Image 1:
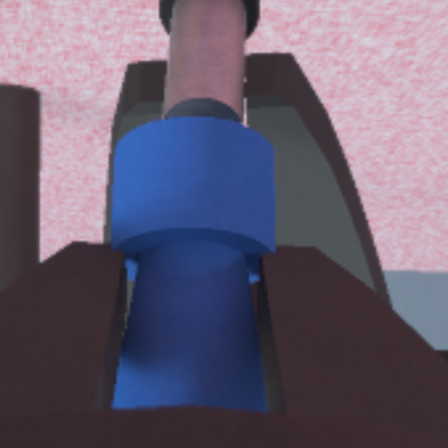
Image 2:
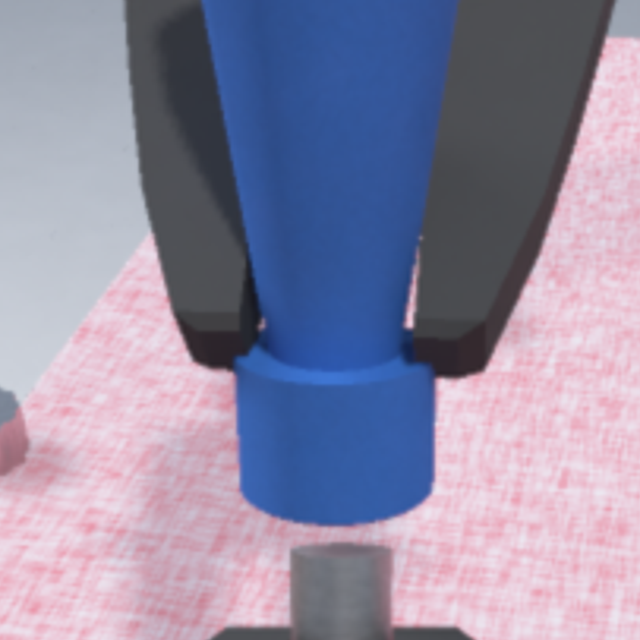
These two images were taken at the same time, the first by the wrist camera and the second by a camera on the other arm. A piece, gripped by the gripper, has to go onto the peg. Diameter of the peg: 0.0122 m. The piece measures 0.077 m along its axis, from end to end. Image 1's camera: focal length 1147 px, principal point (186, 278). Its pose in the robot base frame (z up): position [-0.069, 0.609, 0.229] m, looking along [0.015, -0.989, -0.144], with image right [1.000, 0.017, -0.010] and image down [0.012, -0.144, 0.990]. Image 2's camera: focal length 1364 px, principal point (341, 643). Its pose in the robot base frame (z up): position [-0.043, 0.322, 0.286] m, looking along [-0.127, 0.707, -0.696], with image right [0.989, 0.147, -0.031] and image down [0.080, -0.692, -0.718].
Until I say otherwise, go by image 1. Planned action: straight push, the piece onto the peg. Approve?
No. Swing the piece's back end 2.3° left and 18.4° toward the camera, pivoting on its leading end. Move the piece 0.8 mm right and 1.7 mm away from the camera. Then push it straight on.
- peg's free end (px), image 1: (202, 128)
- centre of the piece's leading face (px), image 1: (194, 155)
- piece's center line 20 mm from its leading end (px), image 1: (192, 284)
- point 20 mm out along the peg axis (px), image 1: (196, 227)
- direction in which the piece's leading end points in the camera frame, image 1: [0.02, -0.93, 0.37]
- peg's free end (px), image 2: (341, 549)
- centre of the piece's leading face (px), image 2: (337, 485)
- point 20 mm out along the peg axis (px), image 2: (341, 376)
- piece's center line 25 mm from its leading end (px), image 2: (334, 273)
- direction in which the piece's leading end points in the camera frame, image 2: [0.01, 0.86, 0.51]
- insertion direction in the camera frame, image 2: [0.00, 0.98, 0.21]
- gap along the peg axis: 7.4 mm
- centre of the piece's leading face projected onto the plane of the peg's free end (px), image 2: (337, 547)
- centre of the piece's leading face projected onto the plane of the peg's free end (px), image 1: (197, 120)

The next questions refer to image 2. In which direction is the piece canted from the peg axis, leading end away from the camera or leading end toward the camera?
away

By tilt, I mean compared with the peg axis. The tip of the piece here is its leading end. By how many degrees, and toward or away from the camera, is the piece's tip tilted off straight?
18.5 degrees, away from the camera.

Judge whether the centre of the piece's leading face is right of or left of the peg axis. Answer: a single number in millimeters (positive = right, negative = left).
-0.6
